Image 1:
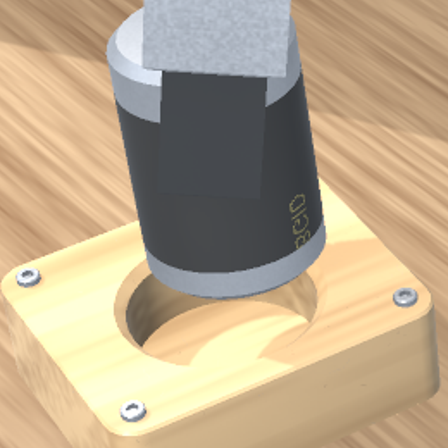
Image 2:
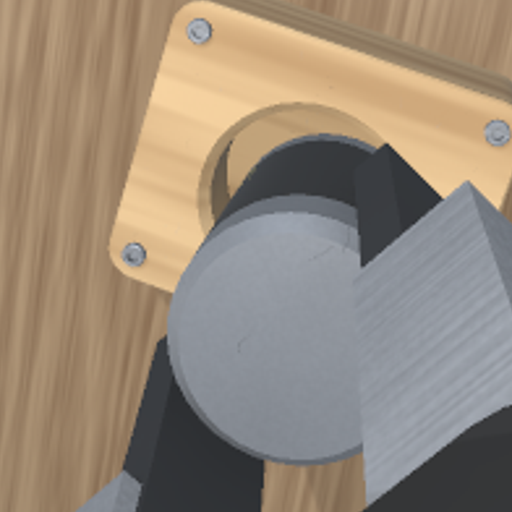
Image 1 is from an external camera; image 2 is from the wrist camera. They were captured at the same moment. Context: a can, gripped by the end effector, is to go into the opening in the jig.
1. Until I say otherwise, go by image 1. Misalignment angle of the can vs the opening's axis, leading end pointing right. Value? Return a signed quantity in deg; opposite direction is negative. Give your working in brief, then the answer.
Leading end at (238, 254)
10 mm back along its center line: (230, 209)
If it were straight, that would be at (232, 211)
The difference has a component of 1.6 px left
At about 5.47 px/mm, that's 1.6 / 5.47 = 0.3 mm
Its rear end leans asin(0.3 / 10) = 2° that way, so its leading end points right
Answer: 2
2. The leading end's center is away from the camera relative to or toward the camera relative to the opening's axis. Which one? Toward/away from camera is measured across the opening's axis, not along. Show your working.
Image 1: leading end at (238, 254), opening at (220, 297)
Image 2: leading end at (328, 224), opening at (302, 207)
Let g be the gap along the axis, d the offset away from image 1's camera, and s the offset to the right in image 1
s ≈ 4.3 mm
In image 1 it looks 7.6 mm out along the axis: 0.78 g + 0.63 d = 7.6
In image 2 it looks 1.2 mm out along the axis: 0.4 g - 0.86 d + 0.31 s = 1.2
Solving: g = 7.0 mm, d = 3.4 mm
Answer: Away
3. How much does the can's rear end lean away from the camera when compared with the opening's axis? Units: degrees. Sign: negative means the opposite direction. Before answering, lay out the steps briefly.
Leading end at (238, 254)
10 mm back along its center line: (230, 209)
If it were straight, that would be at (232, 211)
The difference has a component of 2.8 px away from the camera
At about 3.26 px/mm, that's 2.8 / 3.26 = 0.9 mm
Its rear end leans asin(0.9 / 10) = 5° that way, so its leading end points toward the camera
Answer: 5
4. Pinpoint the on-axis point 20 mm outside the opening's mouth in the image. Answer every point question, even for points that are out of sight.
(208, 213)
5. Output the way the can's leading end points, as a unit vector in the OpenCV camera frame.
[0.05, 0.83, 0.56]
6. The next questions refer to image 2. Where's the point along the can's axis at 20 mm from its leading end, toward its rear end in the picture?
(316, 265)
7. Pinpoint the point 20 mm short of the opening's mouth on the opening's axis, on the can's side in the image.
(284, 253)
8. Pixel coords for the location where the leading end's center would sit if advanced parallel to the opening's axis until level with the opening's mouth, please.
(332, 209)
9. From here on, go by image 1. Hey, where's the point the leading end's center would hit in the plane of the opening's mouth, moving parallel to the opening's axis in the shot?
(242, 283)
